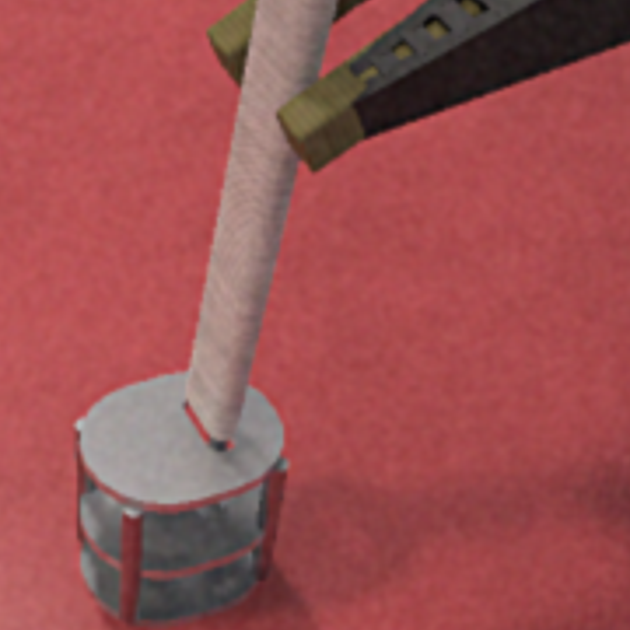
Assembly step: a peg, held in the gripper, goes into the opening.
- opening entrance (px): [209, 423]
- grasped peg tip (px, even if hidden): [209, 416]
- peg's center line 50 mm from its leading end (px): [250, 221]
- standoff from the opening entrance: 2 mm
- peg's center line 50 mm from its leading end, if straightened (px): [229, 225]
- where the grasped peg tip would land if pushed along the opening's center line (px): [209, 423]

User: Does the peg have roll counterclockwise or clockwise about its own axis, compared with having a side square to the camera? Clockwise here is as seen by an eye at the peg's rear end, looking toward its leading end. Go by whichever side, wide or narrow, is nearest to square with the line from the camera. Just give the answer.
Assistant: counterclockwise

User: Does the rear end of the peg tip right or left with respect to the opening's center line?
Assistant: right

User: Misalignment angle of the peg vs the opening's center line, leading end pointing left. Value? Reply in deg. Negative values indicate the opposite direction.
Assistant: 5

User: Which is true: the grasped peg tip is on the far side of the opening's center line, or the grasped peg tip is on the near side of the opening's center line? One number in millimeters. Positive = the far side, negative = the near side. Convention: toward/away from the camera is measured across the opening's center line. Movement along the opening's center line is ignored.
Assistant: 0

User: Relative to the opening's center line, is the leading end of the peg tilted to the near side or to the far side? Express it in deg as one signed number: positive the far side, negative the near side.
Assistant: -3

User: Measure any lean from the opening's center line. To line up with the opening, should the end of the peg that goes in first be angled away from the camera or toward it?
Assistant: away
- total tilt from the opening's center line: 5°
